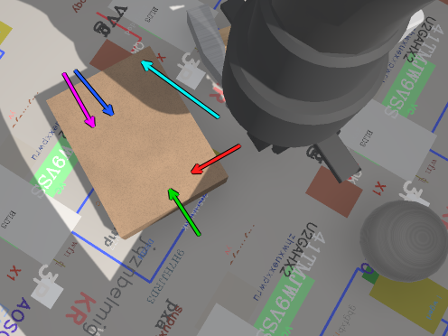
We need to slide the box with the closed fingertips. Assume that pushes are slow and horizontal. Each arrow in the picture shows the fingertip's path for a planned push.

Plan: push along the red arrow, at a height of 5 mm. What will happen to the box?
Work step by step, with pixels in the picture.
The push goes from (239, 146) to (192, 172).
In the picture, it goes mostly left.
The center of mass is at (137, 142).
The push's line passes below the center of mass.
Pushing left, below the center of mass, turns it clockwise.
Answer: It slides, and turns clockwise by about 15° (seen from above).
